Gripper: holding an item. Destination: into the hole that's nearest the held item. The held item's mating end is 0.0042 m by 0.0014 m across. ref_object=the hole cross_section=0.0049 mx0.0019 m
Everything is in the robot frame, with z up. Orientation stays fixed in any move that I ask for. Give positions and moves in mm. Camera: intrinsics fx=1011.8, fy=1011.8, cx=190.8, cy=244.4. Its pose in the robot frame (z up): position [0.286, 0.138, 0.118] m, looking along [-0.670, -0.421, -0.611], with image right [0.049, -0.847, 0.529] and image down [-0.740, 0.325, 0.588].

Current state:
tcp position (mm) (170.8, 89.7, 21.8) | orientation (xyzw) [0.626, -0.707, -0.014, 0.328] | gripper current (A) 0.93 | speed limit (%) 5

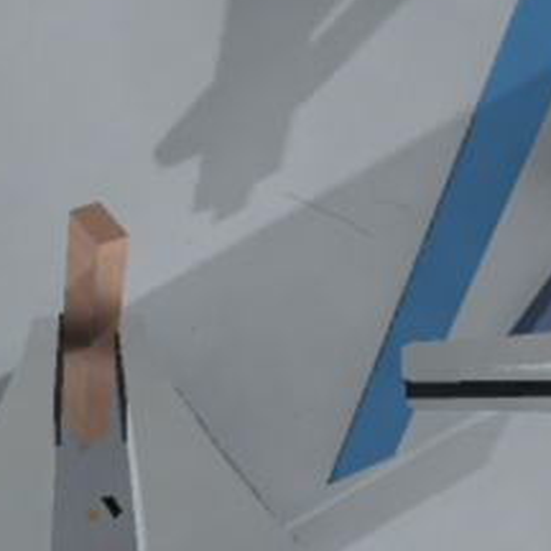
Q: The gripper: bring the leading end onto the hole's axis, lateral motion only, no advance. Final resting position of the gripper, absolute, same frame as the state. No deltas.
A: (170.8, 85.6, 25.3)
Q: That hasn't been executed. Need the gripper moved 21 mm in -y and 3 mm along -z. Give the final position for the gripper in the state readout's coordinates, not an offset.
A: (170.8, 68.7, 18.8)
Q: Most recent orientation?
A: [0.626, -0.707, -0.014, 0.328]
